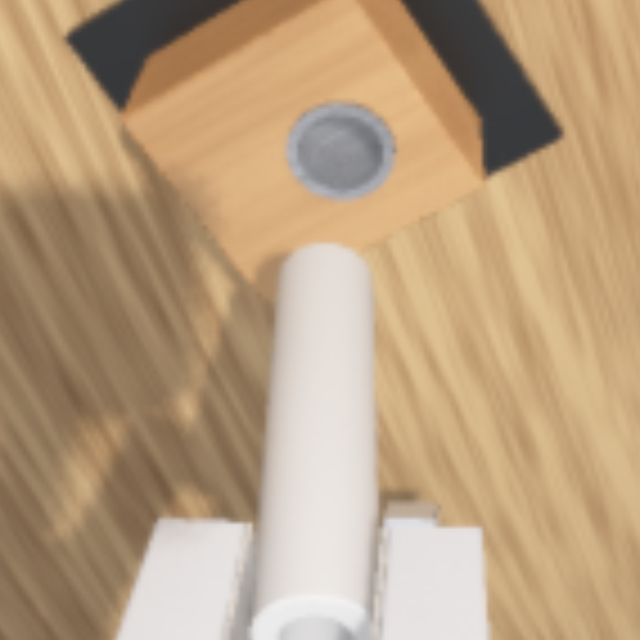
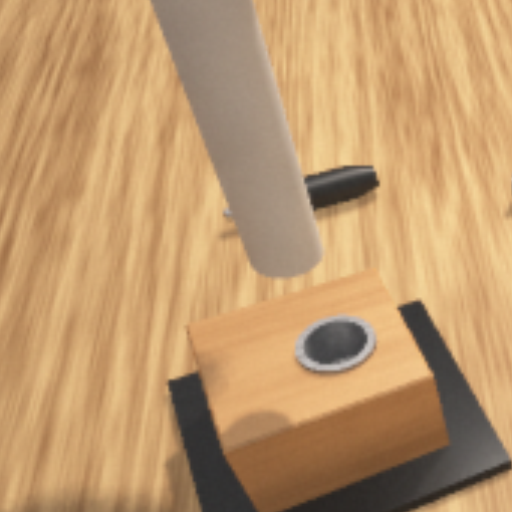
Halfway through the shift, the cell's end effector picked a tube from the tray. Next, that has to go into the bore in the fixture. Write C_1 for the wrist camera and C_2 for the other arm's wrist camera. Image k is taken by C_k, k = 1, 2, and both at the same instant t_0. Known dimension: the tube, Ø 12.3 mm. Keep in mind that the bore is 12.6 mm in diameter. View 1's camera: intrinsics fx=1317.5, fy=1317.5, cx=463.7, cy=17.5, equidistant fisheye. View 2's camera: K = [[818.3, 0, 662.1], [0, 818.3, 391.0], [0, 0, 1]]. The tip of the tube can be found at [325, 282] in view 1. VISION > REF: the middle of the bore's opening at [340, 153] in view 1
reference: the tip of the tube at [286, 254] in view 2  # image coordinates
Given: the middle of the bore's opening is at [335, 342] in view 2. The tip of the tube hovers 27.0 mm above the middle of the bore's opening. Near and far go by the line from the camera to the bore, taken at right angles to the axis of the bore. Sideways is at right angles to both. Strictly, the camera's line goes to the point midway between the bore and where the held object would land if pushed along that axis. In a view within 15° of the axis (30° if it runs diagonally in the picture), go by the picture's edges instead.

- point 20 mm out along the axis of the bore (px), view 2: [308, 267]

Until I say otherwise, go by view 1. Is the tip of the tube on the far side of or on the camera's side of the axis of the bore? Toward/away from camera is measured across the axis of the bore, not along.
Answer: far side

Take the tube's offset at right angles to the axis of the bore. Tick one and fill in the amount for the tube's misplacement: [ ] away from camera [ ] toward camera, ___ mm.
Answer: Away from camera, 4.7 mm
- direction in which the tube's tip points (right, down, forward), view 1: [-0.07, -0.40, 0.92]

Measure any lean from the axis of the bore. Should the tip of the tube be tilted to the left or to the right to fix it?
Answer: The tip should be tilted to the right.

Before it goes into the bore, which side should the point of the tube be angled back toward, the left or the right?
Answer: It should be angled back toward the right.
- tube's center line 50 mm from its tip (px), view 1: [317, 566]
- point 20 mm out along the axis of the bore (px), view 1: [331, 224]
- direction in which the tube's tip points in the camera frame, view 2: [-0.10, 0.64, 0.76]

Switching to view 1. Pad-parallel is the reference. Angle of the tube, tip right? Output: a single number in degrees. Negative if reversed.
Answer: -4.7
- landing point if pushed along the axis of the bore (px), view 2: [326, 358]
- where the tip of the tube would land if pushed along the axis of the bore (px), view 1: [337, 180]

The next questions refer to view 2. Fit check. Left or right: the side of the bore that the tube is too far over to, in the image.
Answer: Left
